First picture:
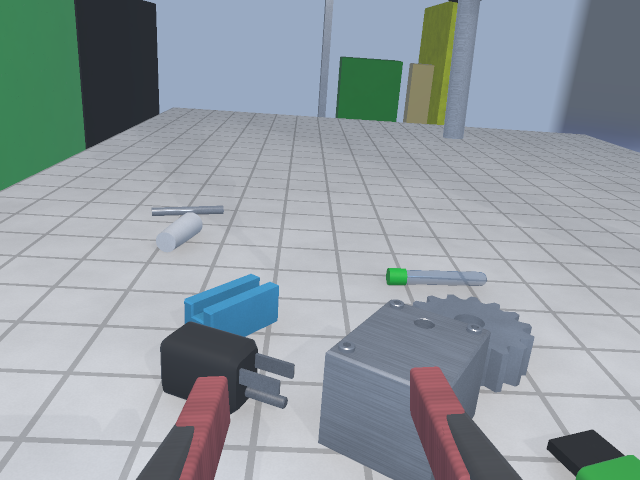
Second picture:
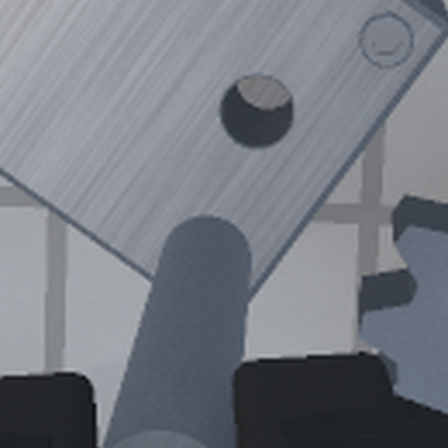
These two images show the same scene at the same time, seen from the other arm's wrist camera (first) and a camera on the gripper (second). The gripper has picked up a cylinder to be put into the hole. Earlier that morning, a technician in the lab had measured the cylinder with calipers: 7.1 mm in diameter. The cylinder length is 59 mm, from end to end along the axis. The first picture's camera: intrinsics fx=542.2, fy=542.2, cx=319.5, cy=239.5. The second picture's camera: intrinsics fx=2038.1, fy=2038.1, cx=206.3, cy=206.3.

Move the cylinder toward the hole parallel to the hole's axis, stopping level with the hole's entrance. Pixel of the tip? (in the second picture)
(251, 112)

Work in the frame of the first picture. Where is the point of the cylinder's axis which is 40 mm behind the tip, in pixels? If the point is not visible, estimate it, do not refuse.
(467, 15)

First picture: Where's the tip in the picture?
(452, 137)

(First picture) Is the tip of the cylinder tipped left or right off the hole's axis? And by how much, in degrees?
Right, 1.8 degrees

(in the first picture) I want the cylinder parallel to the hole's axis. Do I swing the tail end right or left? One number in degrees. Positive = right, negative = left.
1.8

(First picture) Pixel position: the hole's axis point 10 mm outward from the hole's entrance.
(427, 300)

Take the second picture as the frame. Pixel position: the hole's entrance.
(257, 112)

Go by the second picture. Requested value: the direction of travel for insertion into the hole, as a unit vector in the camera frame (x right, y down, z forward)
[0.07, -0.20, 0.98]

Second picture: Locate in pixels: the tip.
(206, 259)

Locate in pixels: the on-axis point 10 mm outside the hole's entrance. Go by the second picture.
(253, 126)

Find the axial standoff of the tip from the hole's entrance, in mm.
74.5 mm

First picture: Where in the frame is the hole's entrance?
(424, 323)

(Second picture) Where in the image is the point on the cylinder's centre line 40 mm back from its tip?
(179, 398)

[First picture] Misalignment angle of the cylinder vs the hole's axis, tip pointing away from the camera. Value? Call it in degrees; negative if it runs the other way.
-1.3

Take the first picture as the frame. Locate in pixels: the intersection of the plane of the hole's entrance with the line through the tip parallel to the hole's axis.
(424, 324)
